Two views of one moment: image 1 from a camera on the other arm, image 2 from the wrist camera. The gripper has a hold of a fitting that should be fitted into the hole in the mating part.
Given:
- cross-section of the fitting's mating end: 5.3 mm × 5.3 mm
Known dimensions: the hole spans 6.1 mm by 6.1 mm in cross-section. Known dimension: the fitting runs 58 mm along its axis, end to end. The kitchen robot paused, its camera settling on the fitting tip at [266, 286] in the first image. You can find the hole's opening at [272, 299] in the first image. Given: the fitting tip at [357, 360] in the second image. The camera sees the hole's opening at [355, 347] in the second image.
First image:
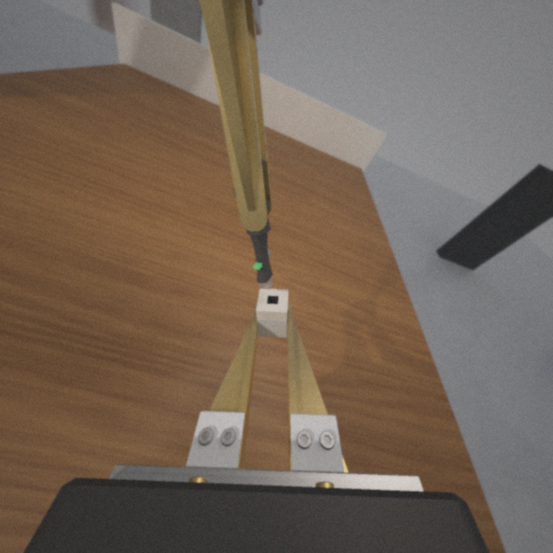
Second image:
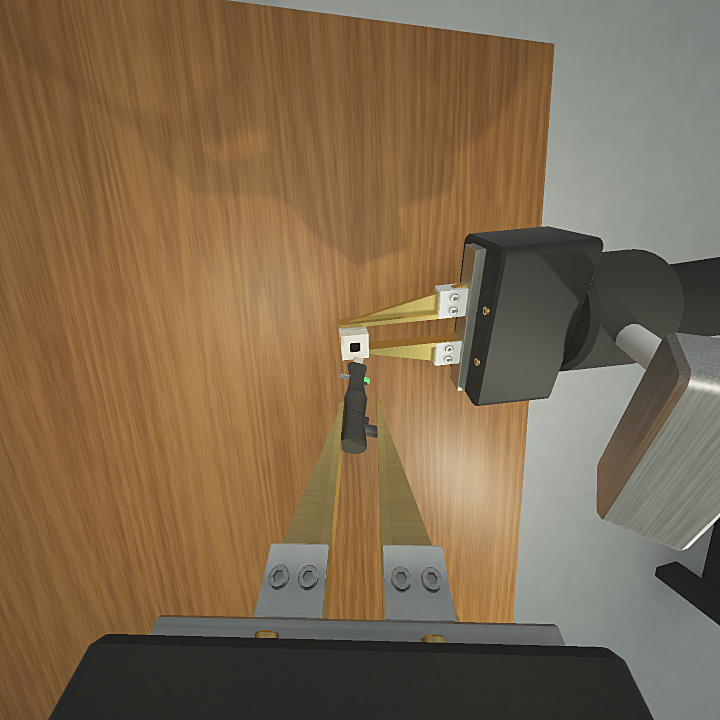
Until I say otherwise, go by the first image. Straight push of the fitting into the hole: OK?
Not yet. Swing the fitting's rear end 3.8° right and 10.1° closer to the camera, pivoting on its tip. Turn it 16.6° counterclockwise, as seen from its rear end. Shift the fitting 3.2 mm right. Then guide it straight in.

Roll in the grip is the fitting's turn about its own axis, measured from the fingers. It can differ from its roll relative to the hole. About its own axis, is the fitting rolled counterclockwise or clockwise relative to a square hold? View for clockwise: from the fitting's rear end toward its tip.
Clockwise
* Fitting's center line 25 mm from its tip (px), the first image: [260, 241]
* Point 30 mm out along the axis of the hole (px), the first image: [271, 255]
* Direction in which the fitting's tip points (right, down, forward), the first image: [0.09, 0.84, 0.53]
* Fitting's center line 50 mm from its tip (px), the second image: [354, 430]
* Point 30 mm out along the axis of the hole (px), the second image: [362, 376]
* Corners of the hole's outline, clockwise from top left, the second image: [349, 343], [360, 342], [360, 351], [350, 352]
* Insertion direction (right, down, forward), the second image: [-0.14, -0.53, 0.84]
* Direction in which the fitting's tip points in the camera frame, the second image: [0.02, -0.61, 0.79]
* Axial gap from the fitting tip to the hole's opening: 10.1 mm
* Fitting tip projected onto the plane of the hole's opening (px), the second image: [355, 352]
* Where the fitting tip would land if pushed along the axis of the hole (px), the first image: [266, 299]
